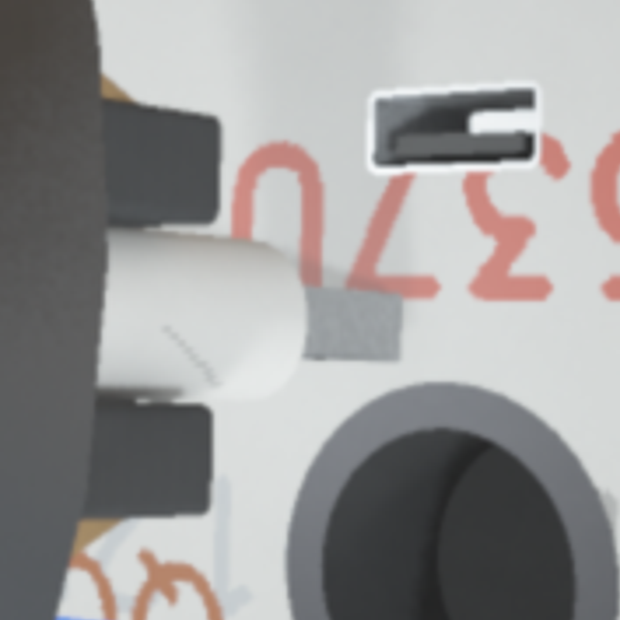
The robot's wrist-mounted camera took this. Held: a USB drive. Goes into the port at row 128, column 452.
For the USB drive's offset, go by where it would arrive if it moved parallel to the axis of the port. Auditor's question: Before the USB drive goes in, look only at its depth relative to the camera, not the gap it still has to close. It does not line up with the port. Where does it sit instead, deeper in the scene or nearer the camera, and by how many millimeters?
Deeper in the scene, 7.2 mm

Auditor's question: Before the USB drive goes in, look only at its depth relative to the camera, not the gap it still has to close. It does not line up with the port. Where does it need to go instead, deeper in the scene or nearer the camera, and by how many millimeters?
Nearer the camera, 7.2 mm

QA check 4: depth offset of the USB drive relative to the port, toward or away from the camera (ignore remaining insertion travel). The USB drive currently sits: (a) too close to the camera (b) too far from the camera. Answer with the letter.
b

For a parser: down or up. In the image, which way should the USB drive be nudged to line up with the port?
up

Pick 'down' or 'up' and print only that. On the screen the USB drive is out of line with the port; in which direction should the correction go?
up
